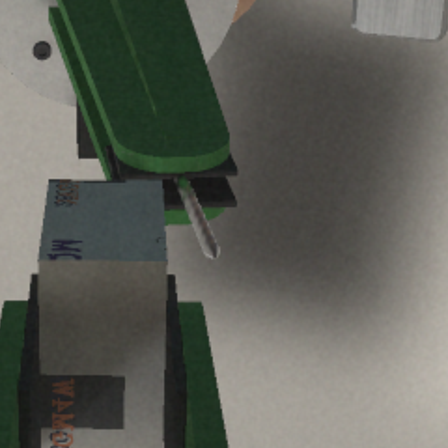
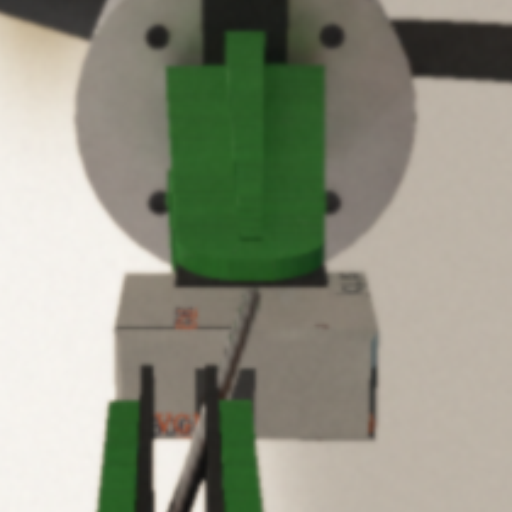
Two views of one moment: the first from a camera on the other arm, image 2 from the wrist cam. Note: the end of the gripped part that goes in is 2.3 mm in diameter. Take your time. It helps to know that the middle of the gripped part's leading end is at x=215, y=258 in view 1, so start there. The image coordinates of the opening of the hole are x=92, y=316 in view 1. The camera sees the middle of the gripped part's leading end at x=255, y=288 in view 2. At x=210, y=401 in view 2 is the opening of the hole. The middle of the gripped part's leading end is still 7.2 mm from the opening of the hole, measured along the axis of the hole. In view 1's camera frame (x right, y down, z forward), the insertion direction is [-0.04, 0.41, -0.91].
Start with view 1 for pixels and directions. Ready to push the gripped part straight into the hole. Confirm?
No. Swing the gripped part's tail end 4.3° right and 7.8° towards the camera, pivoting on its tip. Move the gripped part 17 mm left and 4 mm away from the camera. Then slide it straight in.
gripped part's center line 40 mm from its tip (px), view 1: x=183, y=185
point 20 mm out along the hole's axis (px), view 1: x=95, y=252
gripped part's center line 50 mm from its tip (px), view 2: x=185, y=493
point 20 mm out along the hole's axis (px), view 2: x=208, y=466
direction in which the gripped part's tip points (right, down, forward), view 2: [0.17, -0.39, 0.90]
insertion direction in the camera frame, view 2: [0.03, -0.33, 0.94]
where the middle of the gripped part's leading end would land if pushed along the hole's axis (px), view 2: x=255, y=270
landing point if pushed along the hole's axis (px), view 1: x=218, y=282

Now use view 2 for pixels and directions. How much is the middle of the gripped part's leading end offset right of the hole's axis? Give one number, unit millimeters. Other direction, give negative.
5

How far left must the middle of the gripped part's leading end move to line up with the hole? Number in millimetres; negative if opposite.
5
